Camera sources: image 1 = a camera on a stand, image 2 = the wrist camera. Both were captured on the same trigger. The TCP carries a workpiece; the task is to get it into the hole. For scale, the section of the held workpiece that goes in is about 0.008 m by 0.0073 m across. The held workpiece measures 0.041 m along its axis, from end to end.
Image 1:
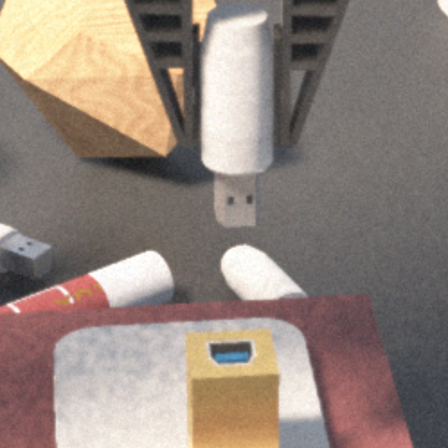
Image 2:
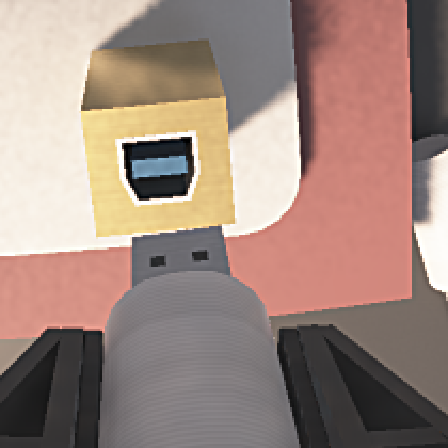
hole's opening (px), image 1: (231, 353)
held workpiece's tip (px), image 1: (237, 217)
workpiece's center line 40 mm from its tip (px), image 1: (236, 18)
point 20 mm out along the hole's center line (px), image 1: (230, 264)
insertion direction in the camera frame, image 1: [-0.03, 0.84, 0.55]
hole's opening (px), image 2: (159, 169)
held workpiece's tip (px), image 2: (181, 265)
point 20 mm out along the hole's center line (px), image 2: (163, 242)
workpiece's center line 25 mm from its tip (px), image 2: (196, 432)
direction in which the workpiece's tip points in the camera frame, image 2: [0.00, -0.22, 0.97]
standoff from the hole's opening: 28.9 mm
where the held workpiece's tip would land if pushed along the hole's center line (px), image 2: (171, 154)
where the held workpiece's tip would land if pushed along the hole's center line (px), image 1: (238, 347)
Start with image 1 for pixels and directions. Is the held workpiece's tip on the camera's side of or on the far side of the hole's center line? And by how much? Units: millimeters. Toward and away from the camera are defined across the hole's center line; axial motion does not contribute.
far side, 1.9 mm
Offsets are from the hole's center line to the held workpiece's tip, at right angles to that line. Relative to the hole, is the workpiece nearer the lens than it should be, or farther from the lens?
Farther
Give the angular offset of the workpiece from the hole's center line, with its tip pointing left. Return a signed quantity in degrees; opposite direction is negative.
0
